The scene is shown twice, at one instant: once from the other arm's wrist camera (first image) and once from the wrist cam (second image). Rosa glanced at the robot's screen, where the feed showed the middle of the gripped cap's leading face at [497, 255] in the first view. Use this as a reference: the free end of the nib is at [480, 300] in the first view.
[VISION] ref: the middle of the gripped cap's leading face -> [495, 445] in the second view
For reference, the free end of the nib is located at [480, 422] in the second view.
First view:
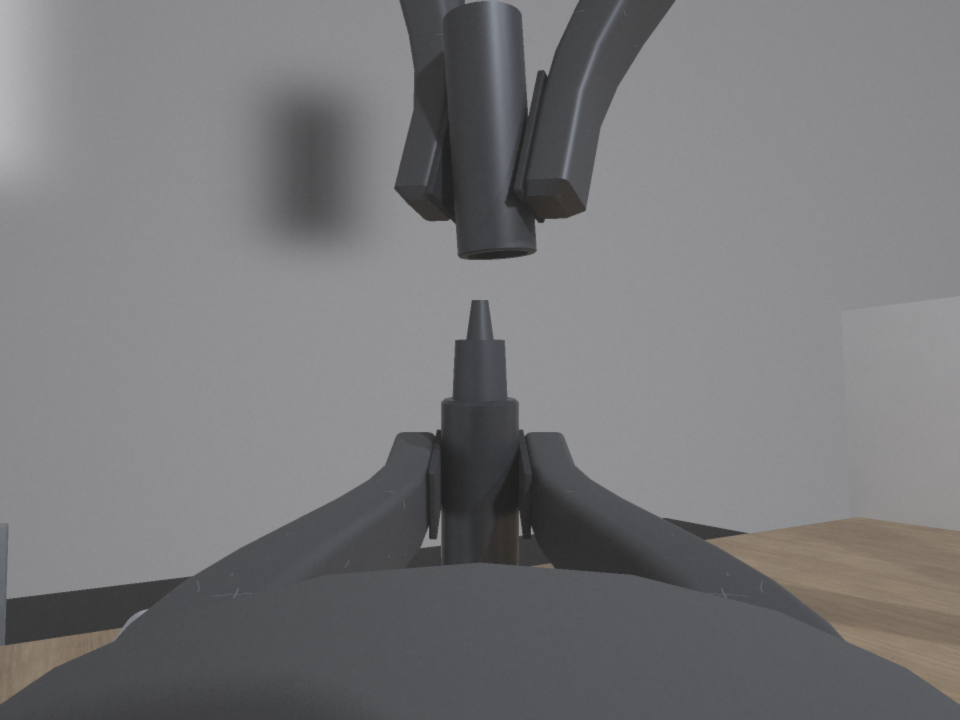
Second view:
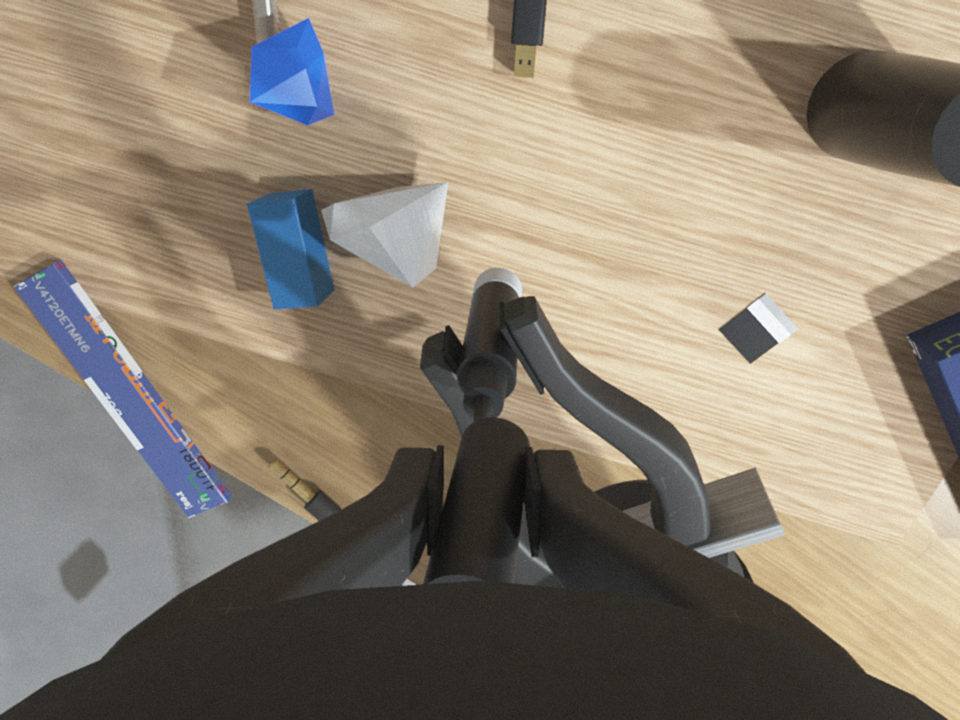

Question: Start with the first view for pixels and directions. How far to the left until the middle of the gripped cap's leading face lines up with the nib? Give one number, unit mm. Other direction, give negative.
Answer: 3.1

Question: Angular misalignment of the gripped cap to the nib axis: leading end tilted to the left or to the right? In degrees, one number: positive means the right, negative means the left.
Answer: 4

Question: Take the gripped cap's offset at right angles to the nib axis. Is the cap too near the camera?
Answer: Yes

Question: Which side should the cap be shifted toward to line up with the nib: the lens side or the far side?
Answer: the far side
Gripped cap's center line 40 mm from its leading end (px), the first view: [482, 24]
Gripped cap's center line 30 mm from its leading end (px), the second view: [474, 555]
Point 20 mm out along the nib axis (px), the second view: [473, 482]
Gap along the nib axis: 7.8 mm
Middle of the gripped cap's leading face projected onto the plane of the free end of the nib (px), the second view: [497, 423]
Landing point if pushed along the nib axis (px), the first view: [497, 299]

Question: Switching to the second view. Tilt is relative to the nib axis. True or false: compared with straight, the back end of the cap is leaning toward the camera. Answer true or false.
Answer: false

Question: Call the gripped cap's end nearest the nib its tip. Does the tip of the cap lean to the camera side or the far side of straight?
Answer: It leans to the camera side, by 2°.
